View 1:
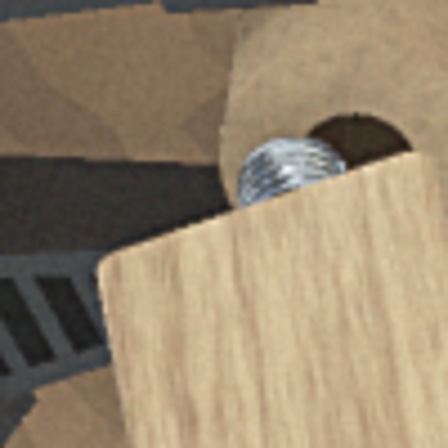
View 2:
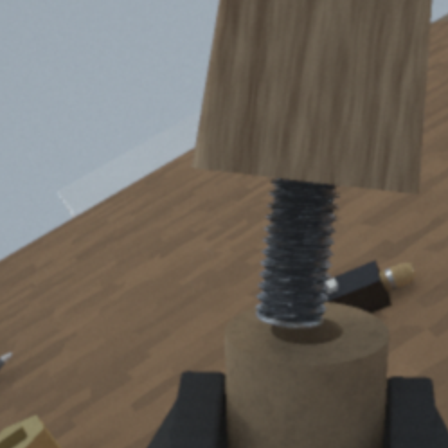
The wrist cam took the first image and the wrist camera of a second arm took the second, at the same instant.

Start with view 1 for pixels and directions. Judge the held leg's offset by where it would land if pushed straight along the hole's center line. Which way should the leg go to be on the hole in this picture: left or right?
right

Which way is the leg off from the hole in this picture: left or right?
left

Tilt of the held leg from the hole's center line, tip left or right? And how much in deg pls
Left, 9.1 deg

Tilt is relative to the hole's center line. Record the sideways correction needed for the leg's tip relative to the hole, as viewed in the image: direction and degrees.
Right, 9.1°

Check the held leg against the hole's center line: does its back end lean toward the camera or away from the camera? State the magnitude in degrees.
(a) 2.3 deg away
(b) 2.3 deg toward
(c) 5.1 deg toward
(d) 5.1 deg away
a

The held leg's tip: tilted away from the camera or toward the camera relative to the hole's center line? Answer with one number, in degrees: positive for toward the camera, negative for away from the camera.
2.3
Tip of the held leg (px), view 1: (291, 180)
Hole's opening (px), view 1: (355, 166)
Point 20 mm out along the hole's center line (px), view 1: (347, 301)
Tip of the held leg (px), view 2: (289, 319)
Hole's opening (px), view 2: (307, 329)
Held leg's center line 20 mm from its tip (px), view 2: (306, 176)
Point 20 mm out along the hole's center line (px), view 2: (309, 196)
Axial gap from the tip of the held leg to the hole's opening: 3.6 mm
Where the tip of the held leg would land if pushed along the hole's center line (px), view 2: (289, 342)
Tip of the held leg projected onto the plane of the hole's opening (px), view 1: (293, 158)

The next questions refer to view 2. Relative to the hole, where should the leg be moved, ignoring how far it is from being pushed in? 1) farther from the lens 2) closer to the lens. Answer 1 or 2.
1

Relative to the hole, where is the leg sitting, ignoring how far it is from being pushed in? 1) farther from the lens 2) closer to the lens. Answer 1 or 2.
2
